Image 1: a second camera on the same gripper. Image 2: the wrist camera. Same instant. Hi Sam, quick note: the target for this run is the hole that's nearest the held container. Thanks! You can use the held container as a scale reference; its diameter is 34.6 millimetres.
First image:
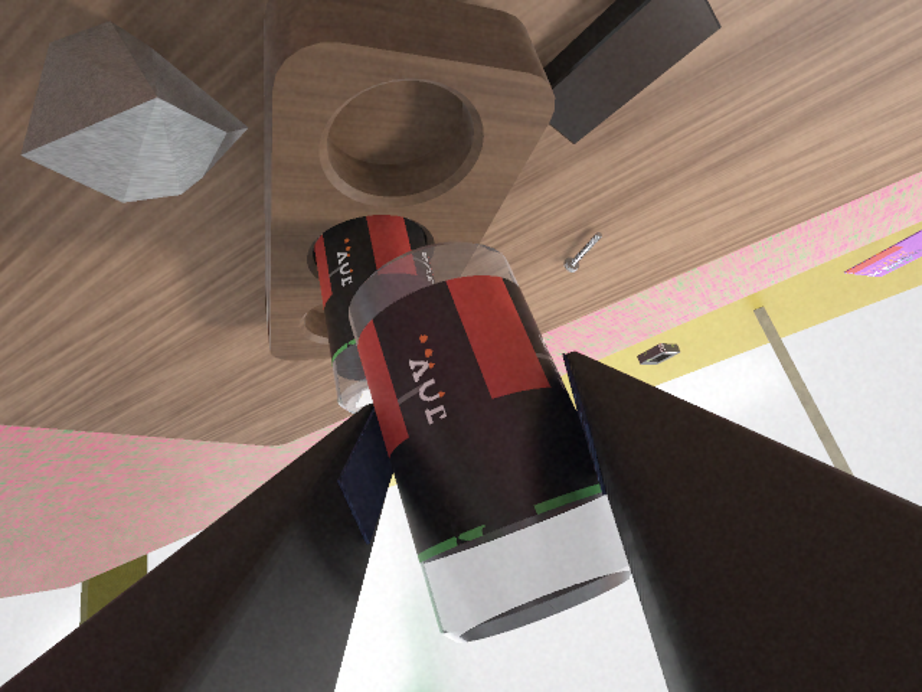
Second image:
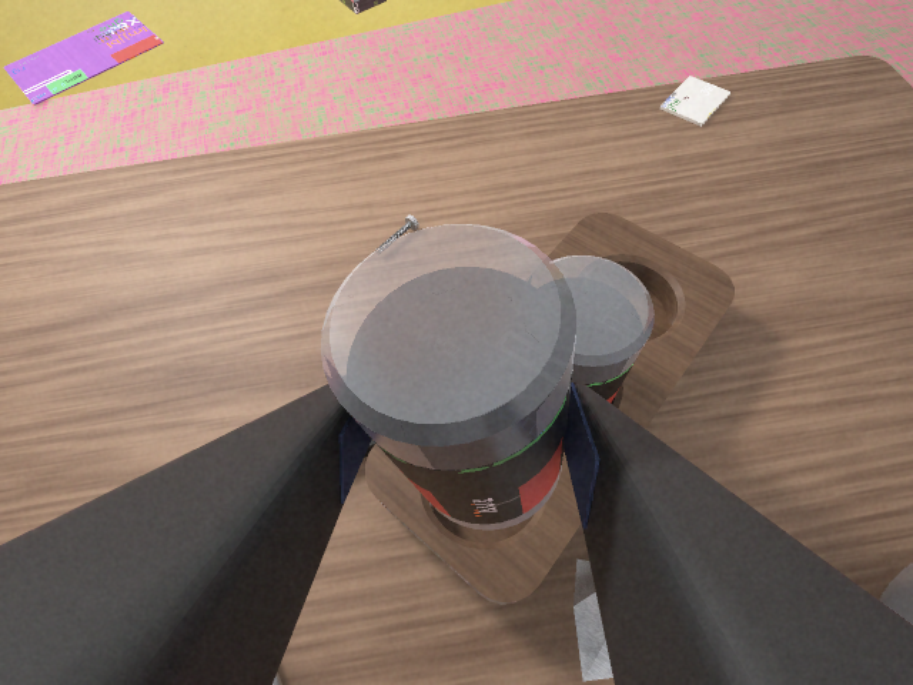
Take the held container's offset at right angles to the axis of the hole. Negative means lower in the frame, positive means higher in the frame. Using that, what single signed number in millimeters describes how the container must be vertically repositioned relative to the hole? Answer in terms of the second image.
+4 mm
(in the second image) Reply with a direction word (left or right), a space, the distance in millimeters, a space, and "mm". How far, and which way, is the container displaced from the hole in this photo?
right 1 mm
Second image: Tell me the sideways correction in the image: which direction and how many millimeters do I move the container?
Left, 1 mm
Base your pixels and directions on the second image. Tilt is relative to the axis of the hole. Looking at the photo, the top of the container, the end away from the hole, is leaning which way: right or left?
left
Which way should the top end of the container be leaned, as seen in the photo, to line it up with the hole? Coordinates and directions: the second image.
Right
